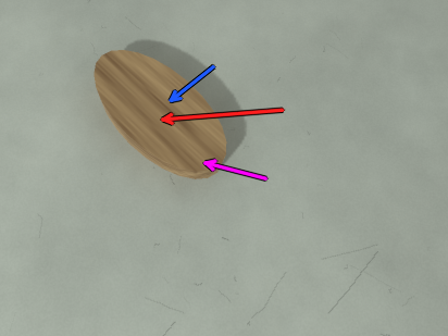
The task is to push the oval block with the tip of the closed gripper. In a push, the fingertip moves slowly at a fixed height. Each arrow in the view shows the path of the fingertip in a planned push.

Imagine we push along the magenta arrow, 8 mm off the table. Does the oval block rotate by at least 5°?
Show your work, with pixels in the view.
The push goes from (265, 178) to (205, 163).
In the view, it goes mostly left.
The center of mass is at (158, 112).
The push's line passes below the center of mass.
Pushing left, below the center of mass, turns it clockwise.
Answer: Yes.
